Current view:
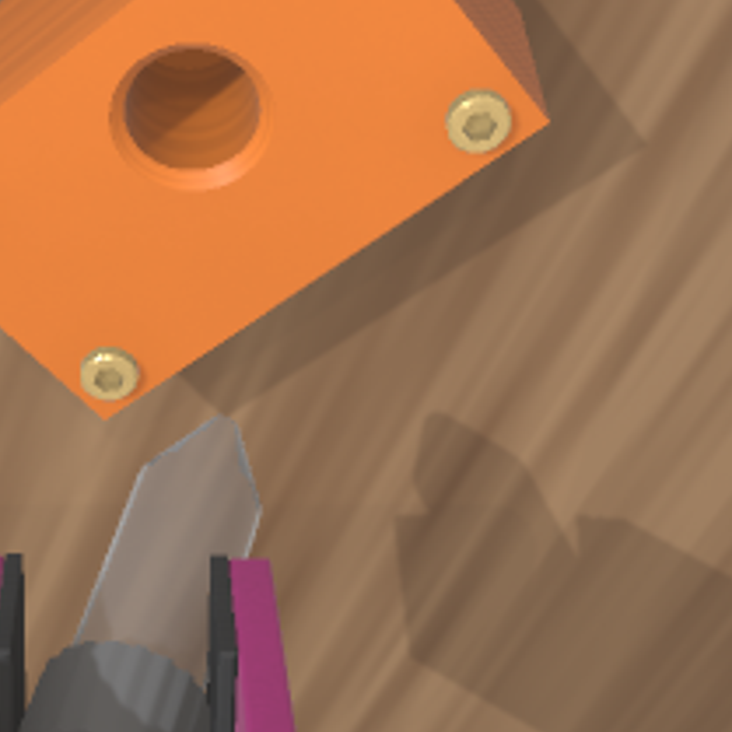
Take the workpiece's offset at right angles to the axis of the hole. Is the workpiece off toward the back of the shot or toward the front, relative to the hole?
Toward the back

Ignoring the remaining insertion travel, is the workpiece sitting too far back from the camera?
Yes.

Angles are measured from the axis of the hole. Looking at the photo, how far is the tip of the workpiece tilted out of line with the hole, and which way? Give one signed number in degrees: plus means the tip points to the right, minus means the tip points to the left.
14°

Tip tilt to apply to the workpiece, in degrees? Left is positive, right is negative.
+14°

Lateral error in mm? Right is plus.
2.1 mm

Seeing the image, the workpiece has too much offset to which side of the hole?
The right
